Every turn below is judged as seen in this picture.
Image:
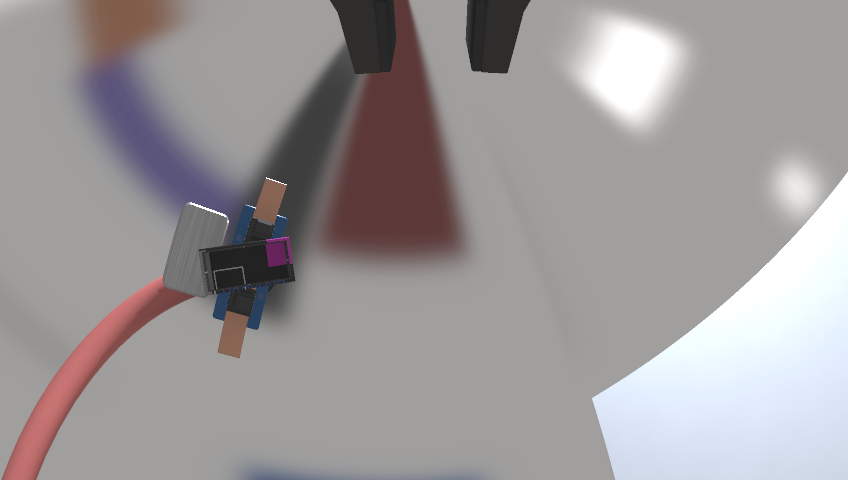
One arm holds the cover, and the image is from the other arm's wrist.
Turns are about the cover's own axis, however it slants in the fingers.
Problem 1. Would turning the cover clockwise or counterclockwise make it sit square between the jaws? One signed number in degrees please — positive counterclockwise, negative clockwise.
-25
